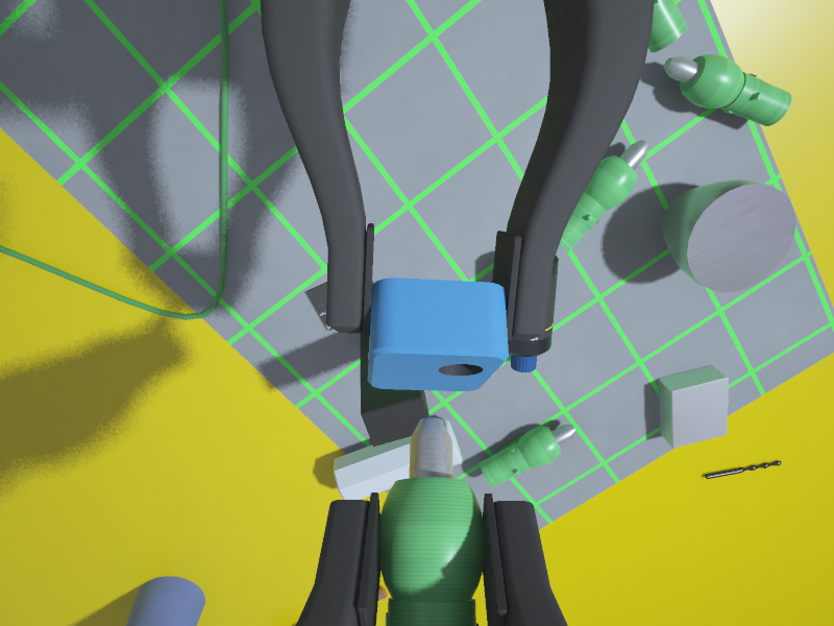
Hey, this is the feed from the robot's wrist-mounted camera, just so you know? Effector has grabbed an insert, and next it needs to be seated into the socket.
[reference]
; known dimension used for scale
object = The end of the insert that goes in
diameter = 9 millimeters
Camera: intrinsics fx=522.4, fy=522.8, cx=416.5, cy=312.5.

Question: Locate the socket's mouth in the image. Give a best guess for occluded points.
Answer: [460, 370]
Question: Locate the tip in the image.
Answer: [430, 420]
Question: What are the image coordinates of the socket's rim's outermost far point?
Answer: [460, 375]
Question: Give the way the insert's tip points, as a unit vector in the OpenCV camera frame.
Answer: [0.01, -0.90, 0.43]
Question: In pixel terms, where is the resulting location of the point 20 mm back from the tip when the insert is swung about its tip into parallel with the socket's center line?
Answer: [431, 521]
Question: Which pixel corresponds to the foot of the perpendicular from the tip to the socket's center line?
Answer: [461, 420]
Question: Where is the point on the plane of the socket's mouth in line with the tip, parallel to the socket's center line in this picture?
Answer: [430, 370]
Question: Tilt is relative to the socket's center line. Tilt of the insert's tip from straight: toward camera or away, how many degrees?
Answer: Away, 4°
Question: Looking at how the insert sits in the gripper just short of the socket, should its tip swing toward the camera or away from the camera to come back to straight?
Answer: Its tip should swing 4° toward the camera.
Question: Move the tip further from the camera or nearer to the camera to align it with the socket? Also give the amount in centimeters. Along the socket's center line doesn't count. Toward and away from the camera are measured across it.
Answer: 0.0 cm
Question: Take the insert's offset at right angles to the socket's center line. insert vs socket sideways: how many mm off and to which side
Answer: 7 mm, left
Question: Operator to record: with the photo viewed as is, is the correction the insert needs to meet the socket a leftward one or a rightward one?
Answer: Rightward
